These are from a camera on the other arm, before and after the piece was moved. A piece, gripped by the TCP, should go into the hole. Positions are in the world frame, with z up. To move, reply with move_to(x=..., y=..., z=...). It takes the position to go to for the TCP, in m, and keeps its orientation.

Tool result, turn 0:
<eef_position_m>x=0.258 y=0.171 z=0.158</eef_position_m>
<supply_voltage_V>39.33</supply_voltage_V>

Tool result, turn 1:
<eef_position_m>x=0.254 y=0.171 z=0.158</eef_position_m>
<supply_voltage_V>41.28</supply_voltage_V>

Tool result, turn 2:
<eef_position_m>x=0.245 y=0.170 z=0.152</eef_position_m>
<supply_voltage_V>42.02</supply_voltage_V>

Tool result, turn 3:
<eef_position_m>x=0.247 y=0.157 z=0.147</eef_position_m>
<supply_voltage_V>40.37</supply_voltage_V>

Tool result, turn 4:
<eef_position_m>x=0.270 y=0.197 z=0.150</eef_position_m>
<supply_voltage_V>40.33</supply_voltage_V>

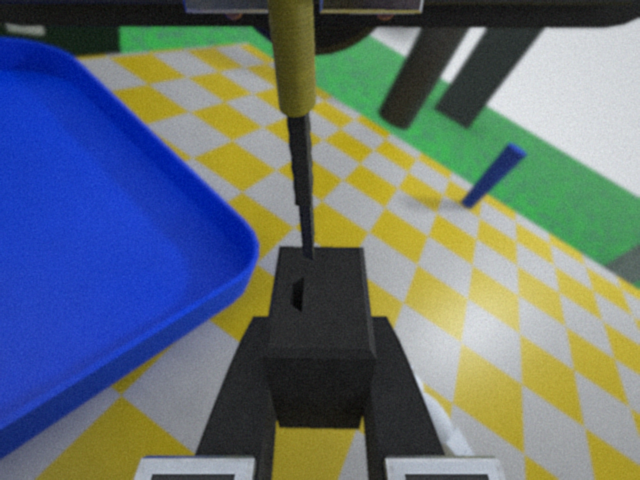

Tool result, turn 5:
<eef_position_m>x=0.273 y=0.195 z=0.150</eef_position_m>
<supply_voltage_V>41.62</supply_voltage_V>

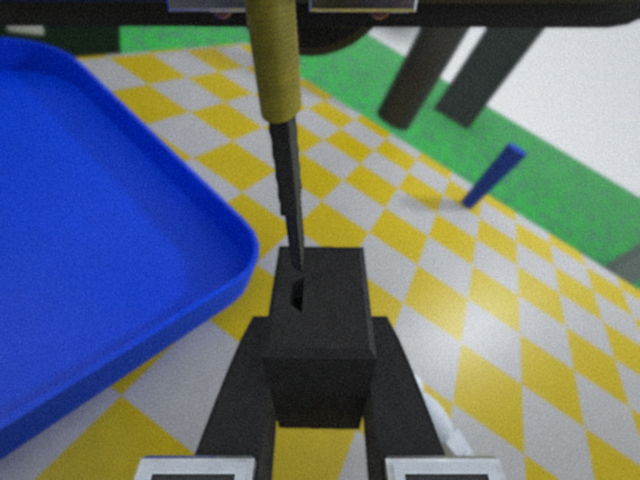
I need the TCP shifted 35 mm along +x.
move_to(x=0.308, y=0.195, z=0.150)
